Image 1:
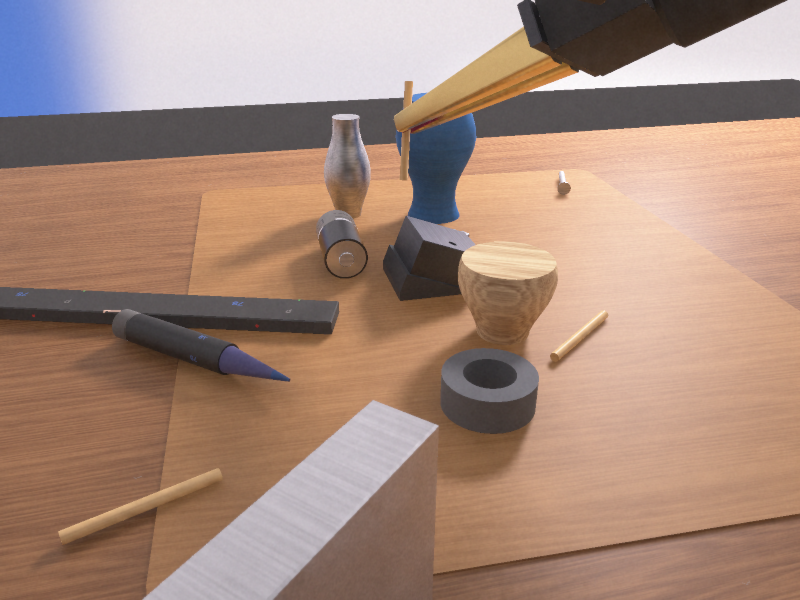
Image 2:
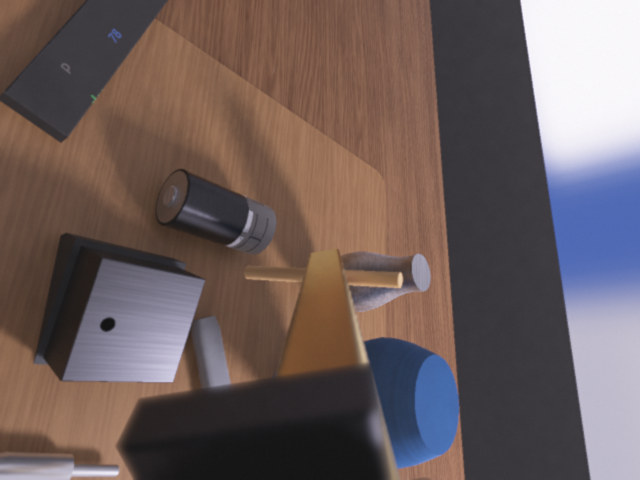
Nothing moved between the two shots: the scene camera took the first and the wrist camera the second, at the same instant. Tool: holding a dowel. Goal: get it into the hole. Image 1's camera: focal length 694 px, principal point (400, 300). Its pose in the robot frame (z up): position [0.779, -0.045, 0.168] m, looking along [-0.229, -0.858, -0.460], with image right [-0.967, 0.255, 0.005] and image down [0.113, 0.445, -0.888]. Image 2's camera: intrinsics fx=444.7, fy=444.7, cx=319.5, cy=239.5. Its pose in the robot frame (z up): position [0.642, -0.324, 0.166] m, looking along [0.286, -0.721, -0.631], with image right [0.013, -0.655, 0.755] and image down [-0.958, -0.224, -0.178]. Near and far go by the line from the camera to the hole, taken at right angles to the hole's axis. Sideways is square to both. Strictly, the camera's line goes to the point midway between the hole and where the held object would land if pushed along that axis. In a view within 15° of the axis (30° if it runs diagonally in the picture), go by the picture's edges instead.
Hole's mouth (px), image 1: (452, 243)
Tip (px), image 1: (403, 180)
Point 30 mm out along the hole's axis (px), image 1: (473, 195)
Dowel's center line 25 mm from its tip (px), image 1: (405, 136)
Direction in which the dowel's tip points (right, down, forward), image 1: [-0.05, 0.98, 0.17]
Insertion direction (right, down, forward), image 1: [-0.35, 0.87, 0.35]
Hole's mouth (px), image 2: (107, 324)
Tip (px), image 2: (248, 272)
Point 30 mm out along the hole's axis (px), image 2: (146, 356)
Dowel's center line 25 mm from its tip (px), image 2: (309, 275)
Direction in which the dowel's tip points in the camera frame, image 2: [-0.90, -0.01, 0.44]
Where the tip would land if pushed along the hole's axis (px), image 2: (219, 261)
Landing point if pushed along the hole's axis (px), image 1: (392, 209)
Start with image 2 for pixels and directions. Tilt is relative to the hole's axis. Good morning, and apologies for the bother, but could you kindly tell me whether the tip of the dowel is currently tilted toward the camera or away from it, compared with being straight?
Toward
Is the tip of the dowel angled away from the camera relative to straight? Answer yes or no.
no
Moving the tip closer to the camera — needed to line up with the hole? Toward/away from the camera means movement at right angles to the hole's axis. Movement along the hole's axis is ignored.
Yes
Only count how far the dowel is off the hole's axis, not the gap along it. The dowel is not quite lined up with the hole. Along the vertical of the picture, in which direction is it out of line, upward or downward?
Upward
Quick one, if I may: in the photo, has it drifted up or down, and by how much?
Up, 37.5 mm
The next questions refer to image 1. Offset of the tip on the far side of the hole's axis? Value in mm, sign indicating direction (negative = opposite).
20.7
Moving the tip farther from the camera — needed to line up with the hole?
No
